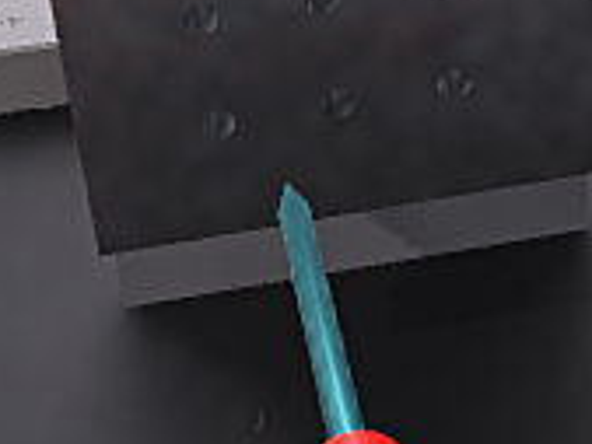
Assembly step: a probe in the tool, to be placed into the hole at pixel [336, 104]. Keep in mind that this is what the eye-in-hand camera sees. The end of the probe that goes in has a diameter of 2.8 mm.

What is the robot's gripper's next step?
Swing the probe's tail end 3 degrees left, pivoting on its leading end. Move the probe 6 mm right and 1 mm away from the camera. Then push it straight in.
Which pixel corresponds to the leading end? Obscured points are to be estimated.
(287, 185)
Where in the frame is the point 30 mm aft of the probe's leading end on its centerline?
(338, 401)
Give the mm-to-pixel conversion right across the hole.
10.2
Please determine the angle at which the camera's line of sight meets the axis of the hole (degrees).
32 degrees
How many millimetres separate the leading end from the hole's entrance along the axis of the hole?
14 mm
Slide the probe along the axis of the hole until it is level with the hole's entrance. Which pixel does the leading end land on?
(277, 106)
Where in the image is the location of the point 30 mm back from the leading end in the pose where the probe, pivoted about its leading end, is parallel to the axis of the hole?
(315, 406)
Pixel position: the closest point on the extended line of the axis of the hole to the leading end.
(351, 183)
